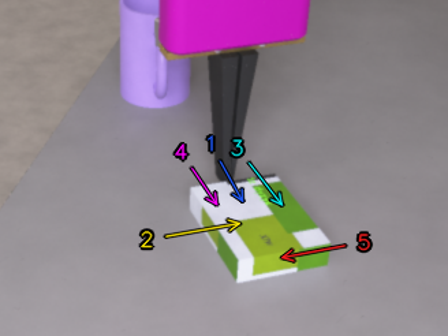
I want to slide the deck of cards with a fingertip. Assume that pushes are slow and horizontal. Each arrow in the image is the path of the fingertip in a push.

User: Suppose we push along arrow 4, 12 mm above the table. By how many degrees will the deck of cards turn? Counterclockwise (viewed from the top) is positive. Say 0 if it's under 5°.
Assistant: 9
